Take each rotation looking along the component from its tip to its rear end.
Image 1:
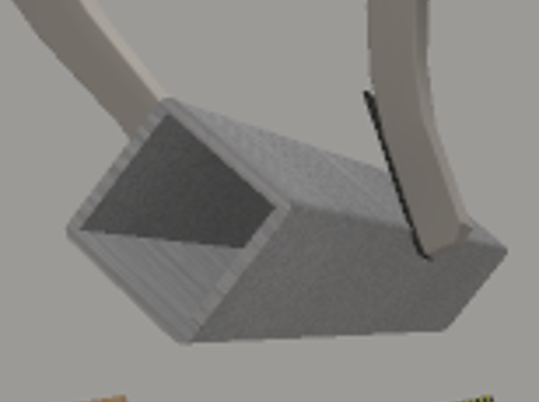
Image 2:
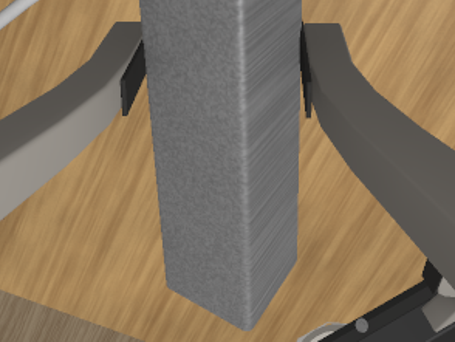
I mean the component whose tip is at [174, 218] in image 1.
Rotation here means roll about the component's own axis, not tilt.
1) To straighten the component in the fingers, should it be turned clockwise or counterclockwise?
Clockwise
